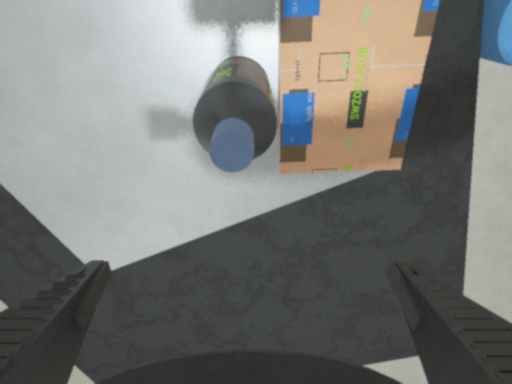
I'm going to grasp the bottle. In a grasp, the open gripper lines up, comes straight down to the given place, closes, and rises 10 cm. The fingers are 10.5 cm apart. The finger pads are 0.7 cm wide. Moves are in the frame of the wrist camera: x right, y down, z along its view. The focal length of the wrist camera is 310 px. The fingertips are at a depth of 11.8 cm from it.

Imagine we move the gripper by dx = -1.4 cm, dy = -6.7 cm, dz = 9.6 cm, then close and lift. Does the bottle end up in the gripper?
Yes.

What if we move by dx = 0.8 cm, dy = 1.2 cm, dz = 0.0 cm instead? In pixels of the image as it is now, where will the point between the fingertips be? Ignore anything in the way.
(272, 298)

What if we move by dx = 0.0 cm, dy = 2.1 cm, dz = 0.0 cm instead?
(251, 323)
